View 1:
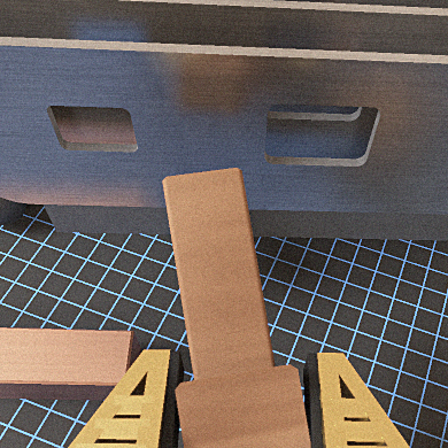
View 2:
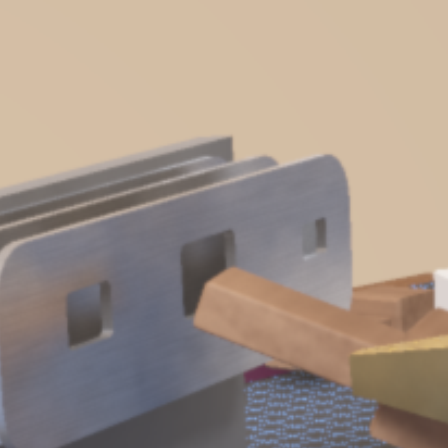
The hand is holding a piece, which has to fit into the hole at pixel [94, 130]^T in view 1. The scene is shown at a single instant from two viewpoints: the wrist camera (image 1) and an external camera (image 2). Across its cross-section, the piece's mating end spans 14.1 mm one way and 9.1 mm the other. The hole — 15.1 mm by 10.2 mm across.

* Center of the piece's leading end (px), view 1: (202, 180)
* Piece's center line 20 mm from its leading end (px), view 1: (220, 287)
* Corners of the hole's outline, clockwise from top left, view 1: (44, 105), (129, 108), (138, 152), (62, 150)
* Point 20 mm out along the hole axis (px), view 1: (78, 210)
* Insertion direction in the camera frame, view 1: [-0.01, -0.90, 0.44]
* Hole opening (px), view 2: (89, 315)
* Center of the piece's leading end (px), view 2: (210, 295)
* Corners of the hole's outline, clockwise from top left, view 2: (65, 293), (110, 279), (113, 335), (69, 351)
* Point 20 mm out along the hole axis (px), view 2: (191, 317)
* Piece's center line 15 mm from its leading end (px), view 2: (288, 325)
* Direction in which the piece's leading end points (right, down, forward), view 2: [-0.85, -0.39, 0.36]
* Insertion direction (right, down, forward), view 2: [-0.77, -0.07, 0.63]
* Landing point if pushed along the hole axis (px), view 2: (150, 294)
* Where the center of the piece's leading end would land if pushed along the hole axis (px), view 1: (205, 133)
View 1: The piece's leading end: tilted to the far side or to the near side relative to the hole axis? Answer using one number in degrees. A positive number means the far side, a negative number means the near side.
-19
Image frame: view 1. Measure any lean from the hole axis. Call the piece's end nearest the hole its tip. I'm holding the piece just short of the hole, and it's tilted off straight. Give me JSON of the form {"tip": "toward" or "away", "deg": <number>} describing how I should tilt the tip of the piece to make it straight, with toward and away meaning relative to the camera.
{"tip": "away", "deg": 19}
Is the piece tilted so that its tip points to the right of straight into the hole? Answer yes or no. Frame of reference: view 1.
no
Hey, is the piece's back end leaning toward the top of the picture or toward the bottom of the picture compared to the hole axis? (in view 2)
Down
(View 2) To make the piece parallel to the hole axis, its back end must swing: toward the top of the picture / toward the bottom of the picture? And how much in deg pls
20 deg up
